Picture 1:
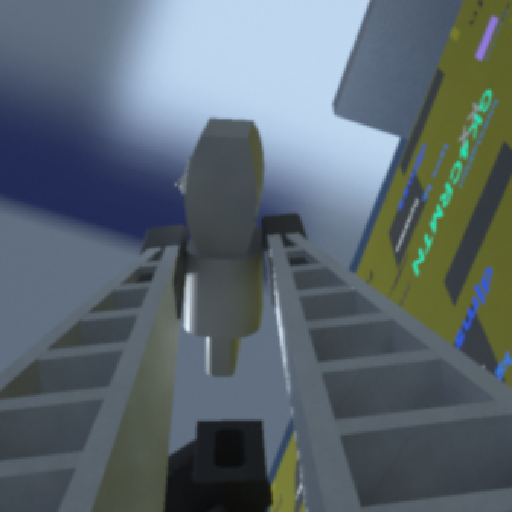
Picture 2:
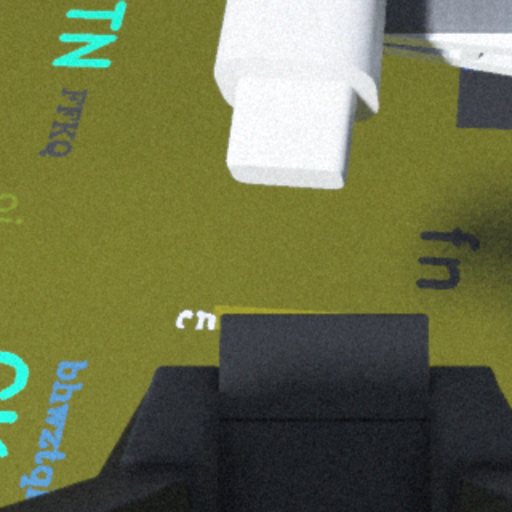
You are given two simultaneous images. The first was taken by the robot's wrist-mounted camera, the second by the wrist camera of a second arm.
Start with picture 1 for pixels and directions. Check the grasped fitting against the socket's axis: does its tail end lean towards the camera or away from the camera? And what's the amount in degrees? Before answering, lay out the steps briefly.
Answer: Tip at (223, 358)
50 mm back along its center line: (227, 130)
If it were straight, that would be at (227, 124)
The difference has a component of 5.0 px towards the camera
At about 0.86 px/mm, that's 5.0 / 0.86 = 5.8 mm
Its tail end leans asin(5.8 / 50) = 7° that way, so its tip points away from the camera
Final answer: Towards, 7°

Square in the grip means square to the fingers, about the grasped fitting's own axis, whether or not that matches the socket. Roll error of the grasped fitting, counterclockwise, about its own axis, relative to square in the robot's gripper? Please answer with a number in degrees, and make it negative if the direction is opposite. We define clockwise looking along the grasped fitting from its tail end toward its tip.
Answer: -8

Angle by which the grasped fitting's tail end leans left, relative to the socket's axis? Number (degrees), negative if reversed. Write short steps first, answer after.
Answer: Tip at (223, 358)
50 mm back along its center line: (227, 130)
If it were straight, that would be at (227, 124)
The difference has a component of 0.5 px right
At about 5.18 px/mm, that's 0.5 / 5.18 = 0.1 mm
Its tail end leans asin(0.1 / 50) = 0° that way
Final answer: 0

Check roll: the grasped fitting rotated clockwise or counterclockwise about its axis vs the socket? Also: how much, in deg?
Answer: Clockwise, 7°

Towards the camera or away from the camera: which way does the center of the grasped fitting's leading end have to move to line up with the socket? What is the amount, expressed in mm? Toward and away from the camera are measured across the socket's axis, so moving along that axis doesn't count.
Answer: Towards, 4.5 mm

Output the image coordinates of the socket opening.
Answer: (229, 447)

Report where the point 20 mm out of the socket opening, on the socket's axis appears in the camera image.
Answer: (231, 359)

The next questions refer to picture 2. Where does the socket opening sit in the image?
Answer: (324, 328)

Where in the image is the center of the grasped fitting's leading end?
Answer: (286, 176)

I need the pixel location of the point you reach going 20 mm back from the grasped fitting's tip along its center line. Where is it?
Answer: (306, 20)

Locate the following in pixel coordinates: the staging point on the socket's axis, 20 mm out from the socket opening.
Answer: (324, 166)

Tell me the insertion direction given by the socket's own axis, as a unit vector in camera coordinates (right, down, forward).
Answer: [0.00, 0.99, -0.14]

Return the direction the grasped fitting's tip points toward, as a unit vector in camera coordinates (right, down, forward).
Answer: [-0.12, 0.98, -0.14]

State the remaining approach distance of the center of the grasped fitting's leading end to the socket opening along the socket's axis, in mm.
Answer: 18.0 mm

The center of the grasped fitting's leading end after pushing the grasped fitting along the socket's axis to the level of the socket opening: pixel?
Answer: (285, 325)

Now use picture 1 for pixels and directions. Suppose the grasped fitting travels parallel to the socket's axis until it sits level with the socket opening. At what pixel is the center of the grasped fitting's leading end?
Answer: (222, 436)

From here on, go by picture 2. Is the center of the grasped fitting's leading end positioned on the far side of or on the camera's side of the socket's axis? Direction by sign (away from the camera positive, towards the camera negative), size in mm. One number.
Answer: -1.5

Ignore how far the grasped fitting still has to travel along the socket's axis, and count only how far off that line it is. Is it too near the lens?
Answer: Yes
